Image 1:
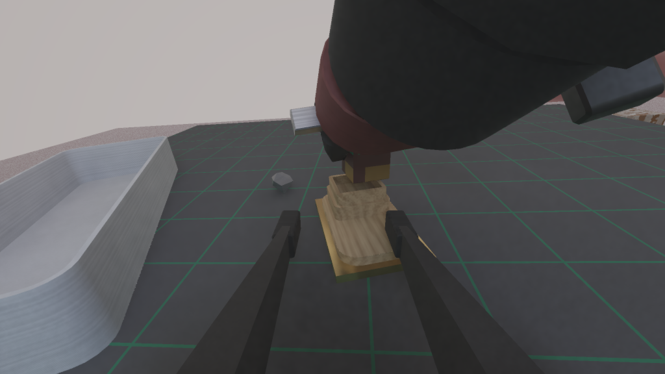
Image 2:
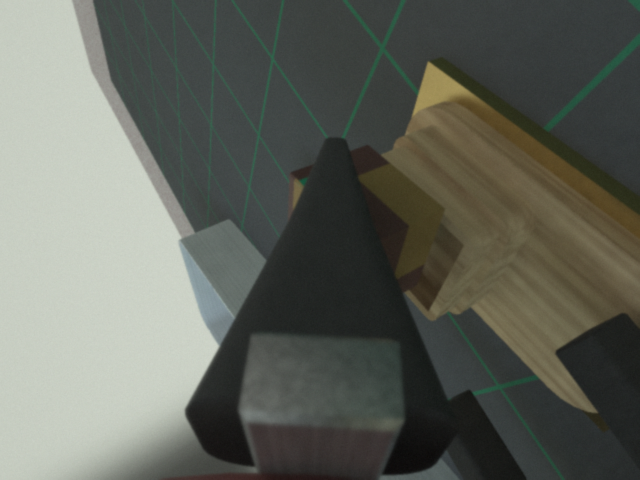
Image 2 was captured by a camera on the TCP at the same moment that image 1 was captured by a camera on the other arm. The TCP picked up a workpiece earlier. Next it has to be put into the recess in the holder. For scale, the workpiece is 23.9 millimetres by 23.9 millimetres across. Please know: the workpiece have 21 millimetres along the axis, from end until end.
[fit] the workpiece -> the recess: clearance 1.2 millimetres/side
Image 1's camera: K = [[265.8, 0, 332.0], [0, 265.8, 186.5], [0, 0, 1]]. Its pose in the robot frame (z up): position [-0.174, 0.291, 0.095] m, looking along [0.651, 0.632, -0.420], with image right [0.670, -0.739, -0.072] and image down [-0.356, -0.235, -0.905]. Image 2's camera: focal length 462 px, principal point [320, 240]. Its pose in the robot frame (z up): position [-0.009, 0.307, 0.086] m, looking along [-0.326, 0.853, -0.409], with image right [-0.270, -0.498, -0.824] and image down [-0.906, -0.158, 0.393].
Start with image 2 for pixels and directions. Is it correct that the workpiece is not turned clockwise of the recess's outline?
Yes
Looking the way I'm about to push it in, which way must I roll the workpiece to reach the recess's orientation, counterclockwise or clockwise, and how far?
Clockwise, 4°.
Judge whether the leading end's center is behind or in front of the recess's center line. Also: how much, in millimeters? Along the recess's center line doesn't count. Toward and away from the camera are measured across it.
4.5 mm in front
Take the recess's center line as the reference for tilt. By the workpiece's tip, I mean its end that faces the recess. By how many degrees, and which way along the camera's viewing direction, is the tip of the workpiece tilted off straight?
2° away from the camera
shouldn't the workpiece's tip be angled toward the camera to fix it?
yes
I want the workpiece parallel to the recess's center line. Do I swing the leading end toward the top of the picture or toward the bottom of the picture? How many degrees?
1° up
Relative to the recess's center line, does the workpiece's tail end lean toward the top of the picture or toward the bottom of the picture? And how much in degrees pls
1° up
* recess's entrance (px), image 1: [355, 181]
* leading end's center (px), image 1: [364, 174]
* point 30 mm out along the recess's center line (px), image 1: [354, 136]
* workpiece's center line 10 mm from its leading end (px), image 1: [364, 160]
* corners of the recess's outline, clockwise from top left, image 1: [332, 176], [369, 171], [382, 187], [340, 193]
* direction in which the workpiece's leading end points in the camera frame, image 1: [0.03, 0.91, 0.41]
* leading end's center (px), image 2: [394, 215]
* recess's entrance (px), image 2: [405, 241]
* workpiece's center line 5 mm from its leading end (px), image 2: [377, 223]
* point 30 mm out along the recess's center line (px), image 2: [298, 298]
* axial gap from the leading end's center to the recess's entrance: 2.6 mm
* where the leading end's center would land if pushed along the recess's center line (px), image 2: [402, 211]
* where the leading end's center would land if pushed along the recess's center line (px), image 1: [364, 178]
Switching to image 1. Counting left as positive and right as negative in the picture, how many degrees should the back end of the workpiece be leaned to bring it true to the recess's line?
2°
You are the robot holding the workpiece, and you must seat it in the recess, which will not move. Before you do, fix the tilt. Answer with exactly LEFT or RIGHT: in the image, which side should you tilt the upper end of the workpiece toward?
LEFT
